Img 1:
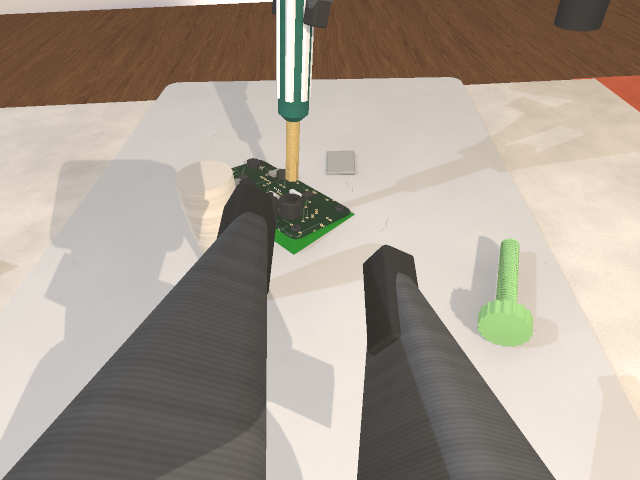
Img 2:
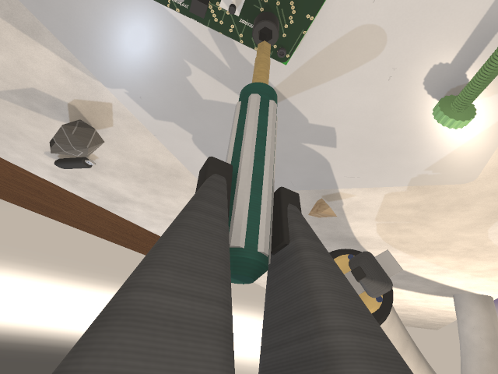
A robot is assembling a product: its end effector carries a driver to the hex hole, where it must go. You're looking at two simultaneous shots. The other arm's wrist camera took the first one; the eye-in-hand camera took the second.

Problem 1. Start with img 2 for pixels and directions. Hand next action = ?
Turn the driver 6° counterclockwise, as seen from its back end. Then guide it straight in.
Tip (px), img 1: (291,179)
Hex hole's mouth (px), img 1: (291,198)
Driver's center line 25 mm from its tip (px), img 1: (292,130)
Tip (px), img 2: (264,47)
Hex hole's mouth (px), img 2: (265,34)
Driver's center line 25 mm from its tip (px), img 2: (260,84)
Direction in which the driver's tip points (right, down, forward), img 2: [0.09, -0.83, 0.55]
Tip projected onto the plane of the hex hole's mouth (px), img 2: (265,34)
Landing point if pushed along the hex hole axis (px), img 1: (291,198)

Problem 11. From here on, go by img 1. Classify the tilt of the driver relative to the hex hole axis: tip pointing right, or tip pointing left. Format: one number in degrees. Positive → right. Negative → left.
+1

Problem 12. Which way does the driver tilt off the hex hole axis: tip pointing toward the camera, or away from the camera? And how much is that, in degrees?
Away, 1°
